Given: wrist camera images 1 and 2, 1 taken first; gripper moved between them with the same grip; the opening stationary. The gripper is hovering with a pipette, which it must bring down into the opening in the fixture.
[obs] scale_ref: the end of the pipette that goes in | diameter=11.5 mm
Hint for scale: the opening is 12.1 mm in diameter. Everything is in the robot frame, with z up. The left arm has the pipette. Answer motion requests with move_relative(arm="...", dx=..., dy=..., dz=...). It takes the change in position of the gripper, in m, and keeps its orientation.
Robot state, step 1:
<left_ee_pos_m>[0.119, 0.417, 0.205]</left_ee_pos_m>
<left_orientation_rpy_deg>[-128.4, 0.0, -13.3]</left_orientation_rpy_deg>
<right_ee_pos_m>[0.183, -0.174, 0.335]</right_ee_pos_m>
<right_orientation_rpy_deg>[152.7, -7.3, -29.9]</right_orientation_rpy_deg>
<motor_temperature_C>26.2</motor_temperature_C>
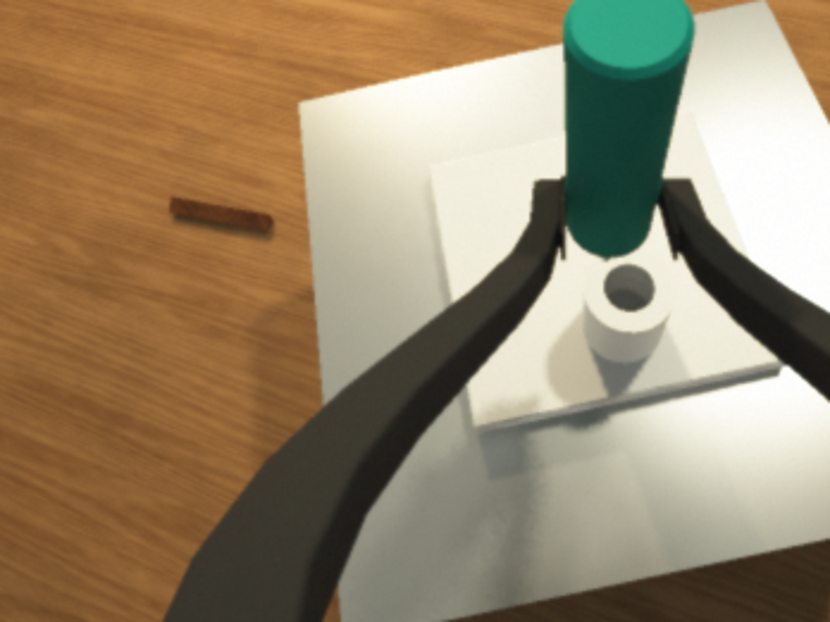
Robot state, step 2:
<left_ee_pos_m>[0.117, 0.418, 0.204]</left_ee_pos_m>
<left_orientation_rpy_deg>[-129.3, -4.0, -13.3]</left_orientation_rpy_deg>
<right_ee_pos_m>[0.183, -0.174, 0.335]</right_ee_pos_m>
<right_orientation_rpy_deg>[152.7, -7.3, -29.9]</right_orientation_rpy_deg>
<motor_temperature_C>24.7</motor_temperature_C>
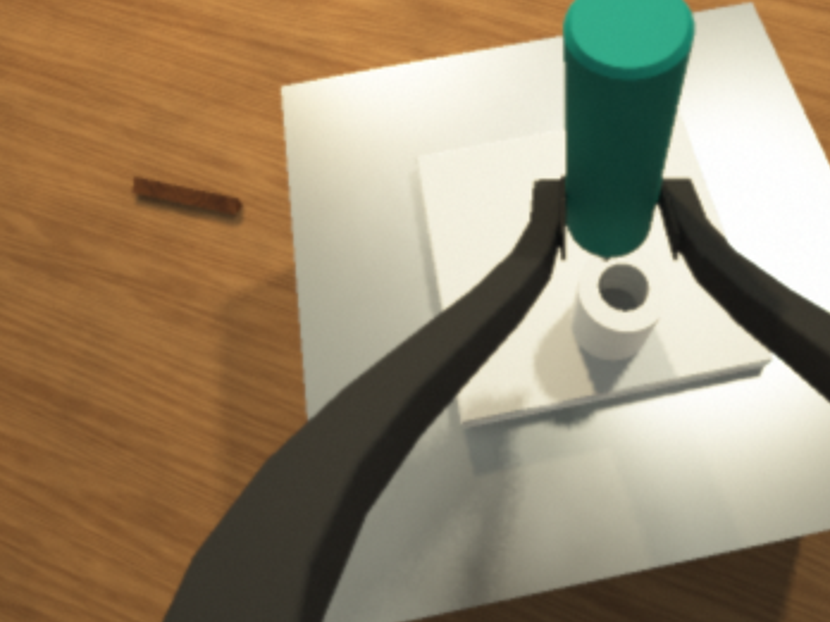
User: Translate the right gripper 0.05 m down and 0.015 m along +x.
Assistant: move_relative(arm="right", dx=0.015, dy=0.000, dz=-0.050)
